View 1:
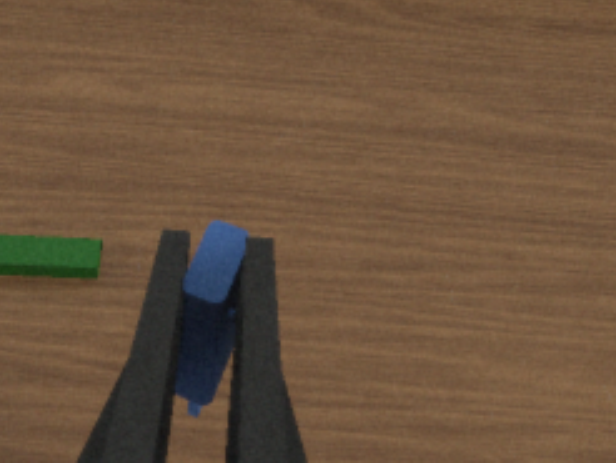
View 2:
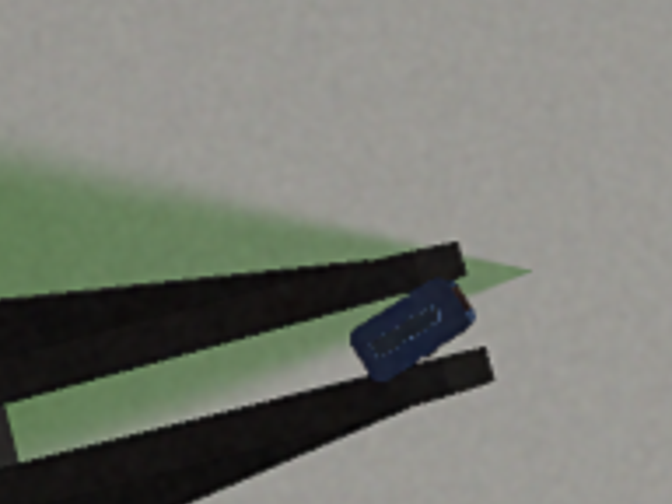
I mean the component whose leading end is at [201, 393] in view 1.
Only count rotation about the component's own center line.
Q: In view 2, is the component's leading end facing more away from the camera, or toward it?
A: toward
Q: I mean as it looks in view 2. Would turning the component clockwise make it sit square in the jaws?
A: yes
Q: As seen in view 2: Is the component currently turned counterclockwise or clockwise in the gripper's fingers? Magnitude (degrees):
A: counterclockwise, 16.8 deg
